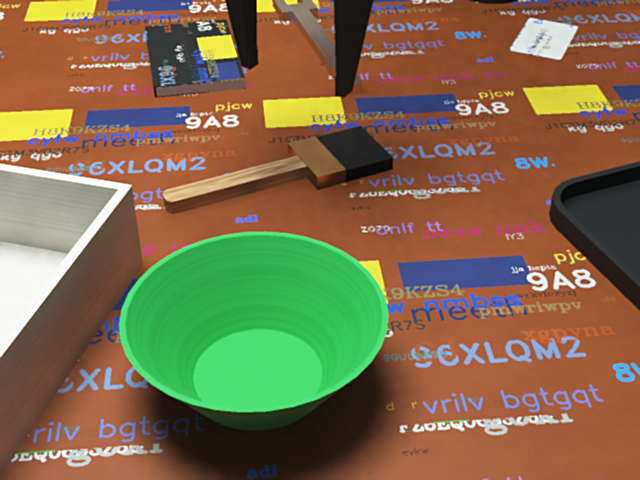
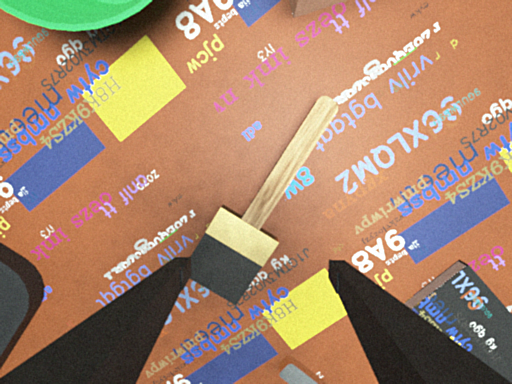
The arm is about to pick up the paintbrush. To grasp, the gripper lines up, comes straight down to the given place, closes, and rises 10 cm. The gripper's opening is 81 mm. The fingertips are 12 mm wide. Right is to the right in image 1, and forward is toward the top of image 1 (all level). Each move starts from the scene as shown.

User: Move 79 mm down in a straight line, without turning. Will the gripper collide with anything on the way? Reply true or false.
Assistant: true

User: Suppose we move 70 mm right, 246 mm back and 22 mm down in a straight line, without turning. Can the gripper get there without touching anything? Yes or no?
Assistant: Yes

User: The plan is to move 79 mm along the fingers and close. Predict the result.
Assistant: A finger hits the paintbrush on the way in.

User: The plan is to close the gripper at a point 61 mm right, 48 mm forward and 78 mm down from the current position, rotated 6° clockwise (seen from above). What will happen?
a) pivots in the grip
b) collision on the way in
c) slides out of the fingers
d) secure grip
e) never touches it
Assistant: c

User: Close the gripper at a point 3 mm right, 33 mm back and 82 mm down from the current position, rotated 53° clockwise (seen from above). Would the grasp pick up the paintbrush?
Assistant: No

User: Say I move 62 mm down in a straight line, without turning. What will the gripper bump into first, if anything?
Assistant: Nothing
